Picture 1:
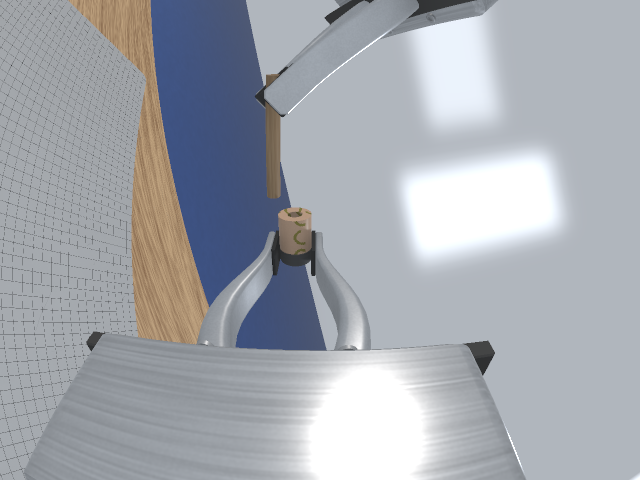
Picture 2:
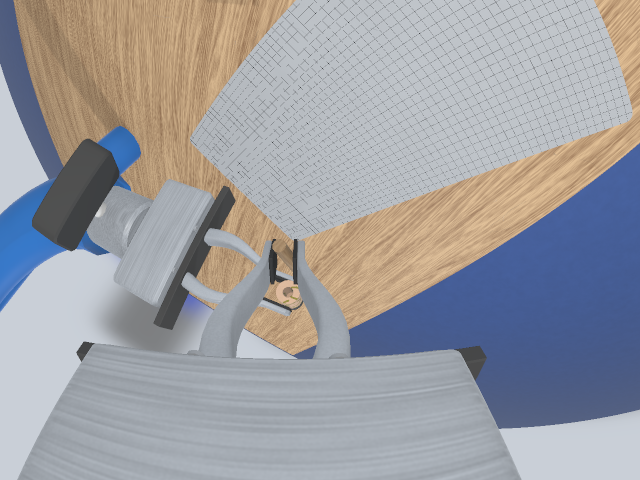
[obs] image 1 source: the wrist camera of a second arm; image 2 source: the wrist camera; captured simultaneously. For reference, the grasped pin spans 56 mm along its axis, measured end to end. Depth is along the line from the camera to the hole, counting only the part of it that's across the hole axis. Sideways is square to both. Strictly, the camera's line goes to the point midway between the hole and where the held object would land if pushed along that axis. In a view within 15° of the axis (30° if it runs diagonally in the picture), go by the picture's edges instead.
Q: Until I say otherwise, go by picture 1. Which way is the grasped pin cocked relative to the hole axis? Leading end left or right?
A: Left

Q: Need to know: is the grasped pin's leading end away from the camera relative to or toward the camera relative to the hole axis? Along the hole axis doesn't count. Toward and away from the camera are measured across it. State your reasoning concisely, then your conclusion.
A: Picture 1: leading end at [273, 195], hole at [294, 214]
Picture 2: leading end at [305, 278], hole at [287, 291]
Let g be the gap along the axis, d the offset away from picture 1's camera, and s the offset to the right in picture 1
s ≈ -9.6 mm
In picture 1 it looks 9.1 mm out along the axis: 0.91 g + 0.41 d + 0.02 s = 9.1
In picture 2 it looks 0.7 mm out along the axis: 0.27 g - 0.72 d - 0.63 s = 0.7
Solving: g = 5.9 mm, d = 9.6 mm
So: Away

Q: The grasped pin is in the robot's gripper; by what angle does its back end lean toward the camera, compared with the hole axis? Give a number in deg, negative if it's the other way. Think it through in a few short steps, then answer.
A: If it were straight, the grasped pin would be seen about 69° from end-on
It's seen about 63° from end-on
Its back end leans 69 - 63 = 6° toward the camera, so its leading end points away from the camera
So: 6
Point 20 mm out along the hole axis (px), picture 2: [282, 283]
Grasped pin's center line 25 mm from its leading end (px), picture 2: [295, 266]
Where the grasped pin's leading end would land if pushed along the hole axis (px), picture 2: [306, 281]
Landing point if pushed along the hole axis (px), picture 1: [274, 206]
